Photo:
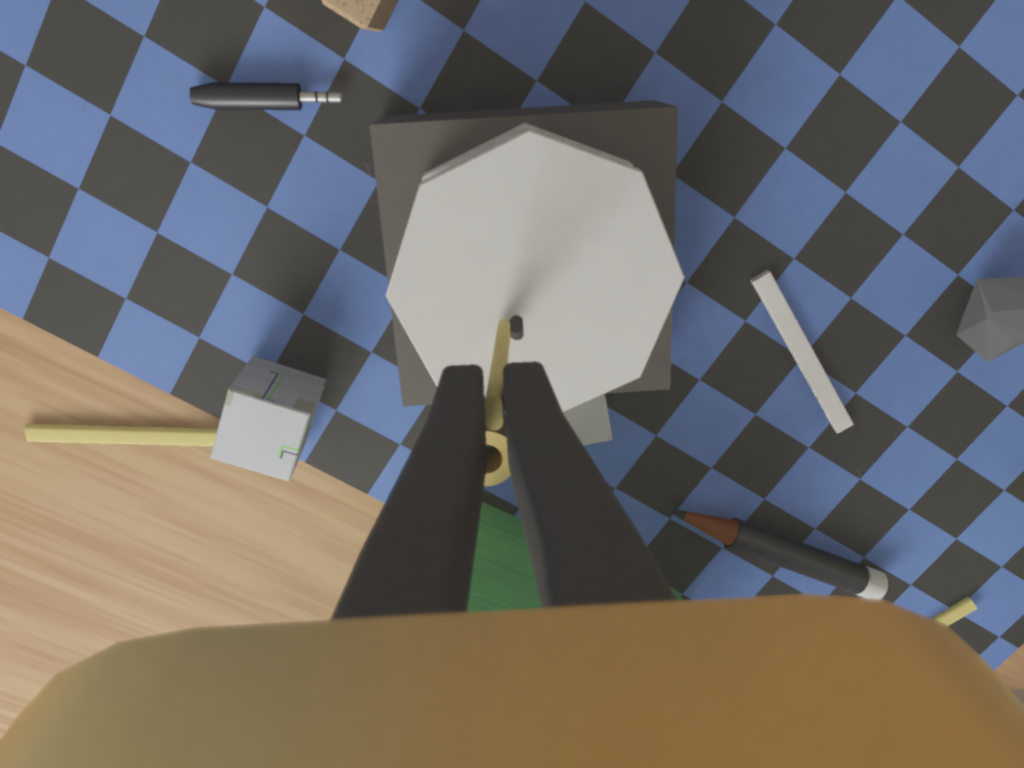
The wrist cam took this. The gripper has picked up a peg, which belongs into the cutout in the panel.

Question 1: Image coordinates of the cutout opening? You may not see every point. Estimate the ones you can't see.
(516, 327)
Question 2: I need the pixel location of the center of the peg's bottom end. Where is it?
(504, 330)
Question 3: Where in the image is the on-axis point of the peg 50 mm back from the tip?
(498, 372)
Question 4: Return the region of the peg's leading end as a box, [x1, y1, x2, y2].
[497, 318, 510, 342]
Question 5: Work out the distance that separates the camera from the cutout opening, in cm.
24.2 cm
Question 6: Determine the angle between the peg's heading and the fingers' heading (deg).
8°
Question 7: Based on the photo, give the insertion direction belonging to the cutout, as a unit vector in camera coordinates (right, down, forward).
[-0.04, -0.39, 0.92]
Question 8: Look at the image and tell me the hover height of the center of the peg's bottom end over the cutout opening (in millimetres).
1.6 mm
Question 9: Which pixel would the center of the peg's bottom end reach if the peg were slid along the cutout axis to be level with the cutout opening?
(504, 328)
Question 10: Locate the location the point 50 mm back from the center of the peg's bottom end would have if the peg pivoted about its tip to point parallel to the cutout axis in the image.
(510, 397)
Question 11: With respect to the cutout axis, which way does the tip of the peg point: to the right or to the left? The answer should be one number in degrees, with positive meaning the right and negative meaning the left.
2
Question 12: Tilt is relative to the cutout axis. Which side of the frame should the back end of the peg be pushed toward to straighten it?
Right
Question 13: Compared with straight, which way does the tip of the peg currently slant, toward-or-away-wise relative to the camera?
Away from the camera
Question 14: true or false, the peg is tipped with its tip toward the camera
false
